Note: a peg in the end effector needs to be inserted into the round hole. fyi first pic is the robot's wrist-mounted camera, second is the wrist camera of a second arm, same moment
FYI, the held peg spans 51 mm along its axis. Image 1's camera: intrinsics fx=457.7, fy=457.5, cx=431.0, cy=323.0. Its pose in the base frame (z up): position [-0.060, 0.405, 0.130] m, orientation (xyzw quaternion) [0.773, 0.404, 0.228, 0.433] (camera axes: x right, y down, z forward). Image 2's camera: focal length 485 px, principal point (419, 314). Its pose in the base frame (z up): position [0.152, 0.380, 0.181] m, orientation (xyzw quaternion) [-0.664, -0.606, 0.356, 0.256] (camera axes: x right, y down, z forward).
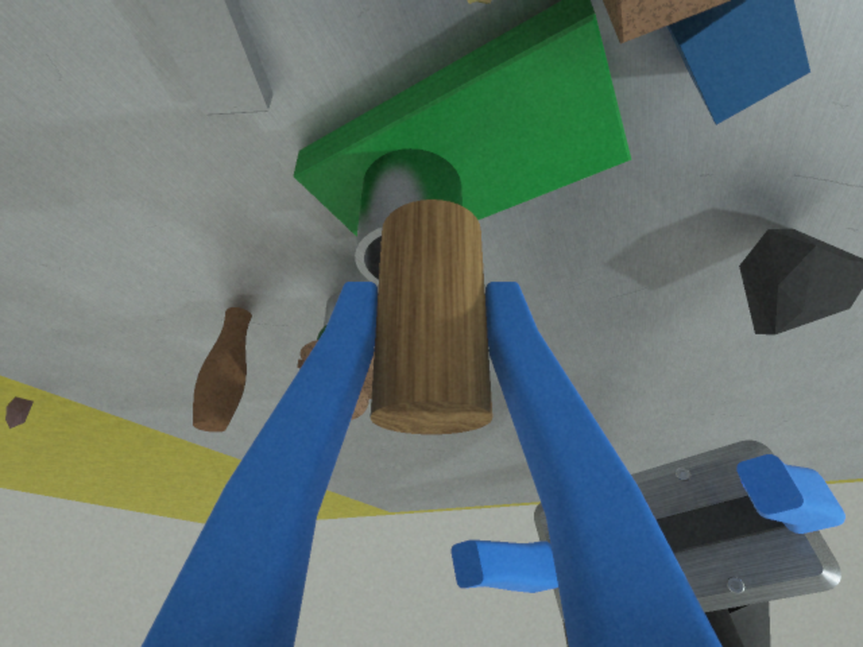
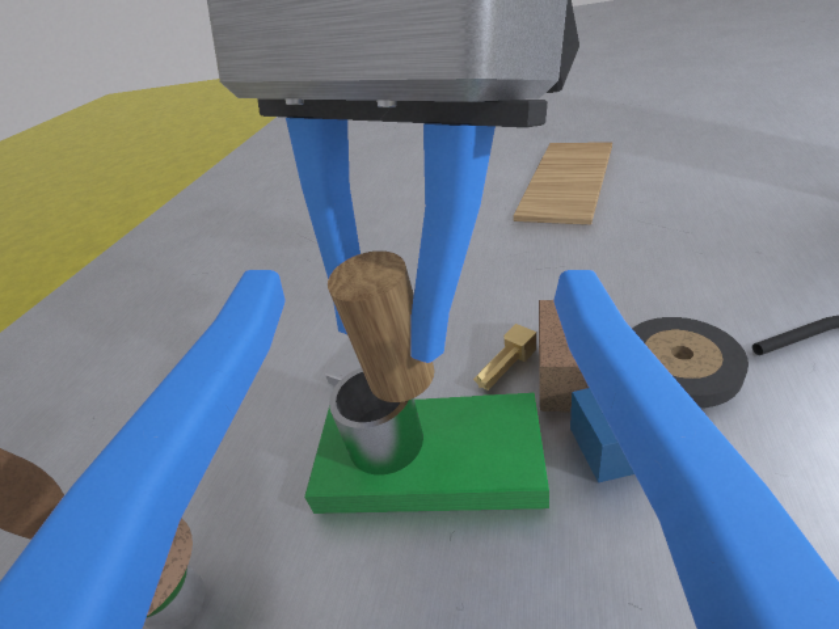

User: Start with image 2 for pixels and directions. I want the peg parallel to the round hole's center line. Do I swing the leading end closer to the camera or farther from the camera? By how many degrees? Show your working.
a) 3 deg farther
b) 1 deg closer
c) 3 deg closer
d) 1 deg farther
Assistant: If it were straight, the peg would be seen about 46° from end-on
It's seen about 43° from end-on
Its rear end leans 46 - 43 = 3° closer to the camera, so its leading end points farther from the camera
So: c
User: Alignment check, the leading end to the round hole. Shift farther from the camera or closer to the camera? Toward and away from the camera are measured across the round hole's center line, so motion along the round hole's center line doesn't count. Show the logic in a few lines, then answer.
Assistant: Image 2: leading end at (401, 375), round hole at (370, 394)
Image 1: leading end at (431, 234), round hole at (410, 261)
Let g be the gap along the axis, d the offset away from image 2's camera, and s the offset to the right in image 2
s ≈ 13.8 mm
In image 2 it looks 3.0 mm out along the axis: 0.7 g + 0.71 d - 0.04 s = 3.0
In image 1 it looks -7.5 mm out along the axis: 0.78 g - 0.38 d - 0.5 s = -7.5
Solving: g = 1.1 mm, d = 3.9 mm
So: Closer
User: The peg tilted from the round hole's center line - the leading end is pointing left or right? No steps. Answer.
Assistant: Right
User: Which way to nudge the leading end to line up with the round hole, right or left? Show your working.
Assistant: Leading end at (401, 375), round hole at (370, 394)
Gap along the axis ≈ 1.1 mm
Pushed straight in, it lands at (401, 377)
Its miss has a component of 35.5 px right
Scale that way ≈ 2.57 px/mm
Offset = 35.5 / 2.57 = 13.8 mm
So: Left
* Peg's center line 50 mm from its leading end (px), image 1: (431, 416)
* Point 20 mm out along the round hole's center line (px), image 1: (408, 319)
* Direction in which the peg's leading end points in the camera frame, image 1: [0.00, -0.89, 0.46]
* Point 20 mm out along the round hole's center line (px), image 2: (357, 357)
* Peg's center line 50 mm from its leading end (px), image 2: (367, 276)
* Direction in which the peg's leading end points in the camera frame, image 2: [0.20, 0.73, 0.65]
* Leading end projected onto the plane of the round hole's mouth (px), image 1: (431, 231)
